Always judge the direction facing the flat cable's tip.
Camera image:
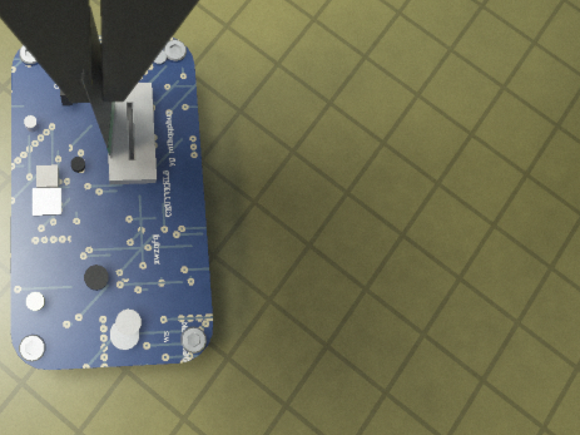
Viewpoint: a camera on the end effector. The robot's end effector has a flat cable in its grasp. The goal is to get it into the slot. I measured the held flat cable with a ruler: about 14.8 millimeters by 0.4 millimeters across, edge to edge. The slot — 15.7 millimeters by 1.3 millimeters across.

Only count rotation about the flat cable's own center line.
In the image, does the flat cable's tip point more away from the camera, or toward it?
Away
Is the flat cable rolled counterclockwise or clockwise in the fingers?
Counterclockwise
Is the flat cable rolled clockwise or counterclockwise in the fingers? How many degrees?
7° counterclockwise
